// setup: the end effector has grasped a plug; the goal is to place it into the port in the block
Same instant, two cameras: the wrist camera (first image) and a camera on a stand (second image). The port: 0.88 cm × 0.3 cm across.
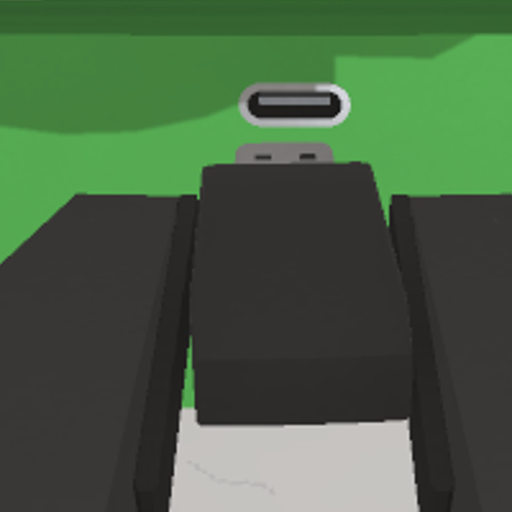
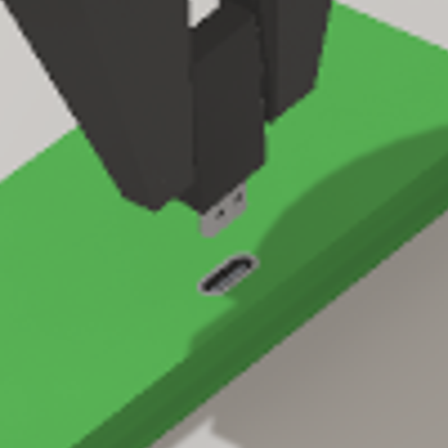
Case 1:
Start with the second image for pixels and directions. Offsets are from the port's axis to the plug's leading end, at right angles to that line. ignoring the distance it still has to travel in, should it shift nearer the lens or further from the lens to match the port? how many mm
nearer the lens, 0.6 mm

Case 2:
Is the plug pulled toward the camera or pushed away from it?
pushed

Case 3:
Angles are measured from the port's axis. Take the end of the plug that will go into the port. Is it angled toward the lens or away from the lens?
Away from the lens
